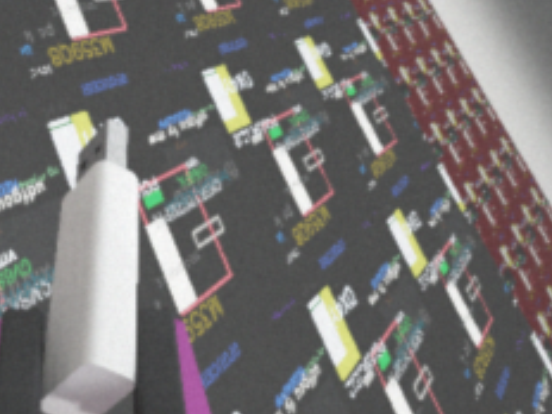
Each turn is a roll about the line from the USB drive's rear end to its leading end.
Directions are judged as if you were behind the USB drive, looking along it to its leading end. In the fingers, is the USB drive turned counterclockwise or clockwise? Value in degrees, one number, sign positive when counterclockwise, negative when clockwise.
-31
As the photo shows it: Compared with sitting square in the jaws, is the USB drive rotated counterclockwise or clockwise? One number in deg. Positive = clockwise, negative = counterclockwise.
31
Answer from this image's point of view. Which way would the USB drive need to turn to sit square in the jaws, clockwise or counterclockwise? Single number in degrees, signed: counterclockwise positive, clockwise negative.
31
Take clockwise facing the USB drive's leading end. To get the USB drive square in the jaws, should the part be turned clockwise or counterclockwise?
clockwise
